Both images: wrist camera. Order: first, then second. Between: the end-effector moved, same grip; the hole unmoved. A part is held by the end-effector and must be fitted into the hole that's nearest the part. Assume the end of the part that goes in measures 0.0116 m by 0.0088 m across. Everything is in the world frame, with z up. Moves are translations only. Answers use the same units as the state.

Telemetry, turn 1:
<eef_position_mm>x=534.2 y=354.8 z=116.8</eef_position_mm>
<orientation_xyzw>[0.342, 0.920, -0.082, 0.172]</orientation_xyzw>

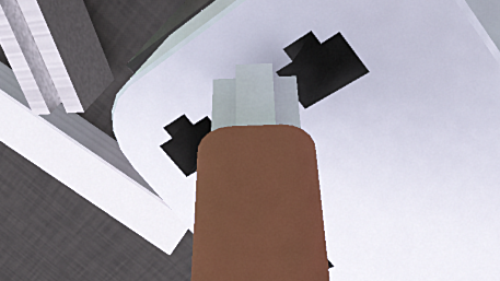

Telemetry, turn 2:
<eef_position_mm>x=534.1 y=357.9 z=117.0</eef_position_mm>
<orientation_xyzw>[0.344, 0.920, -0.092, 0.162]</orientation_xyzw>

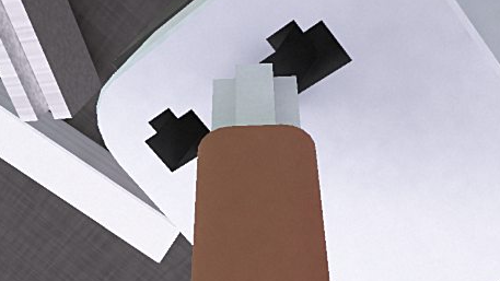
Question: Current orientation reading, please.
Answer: [0.344, 0.920, -0.092, 0.162]
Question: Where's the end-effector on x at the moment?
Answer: 534.1 mm
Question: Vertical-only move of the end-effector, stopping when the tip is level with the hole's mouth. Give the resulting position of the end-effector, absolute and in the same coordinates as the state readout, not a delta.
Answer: x=534.1 y=357.9 z=113.4
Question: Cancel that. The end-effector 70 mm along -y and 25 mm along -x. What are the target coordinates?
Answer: x=509.1 y=287.9 z=117.0
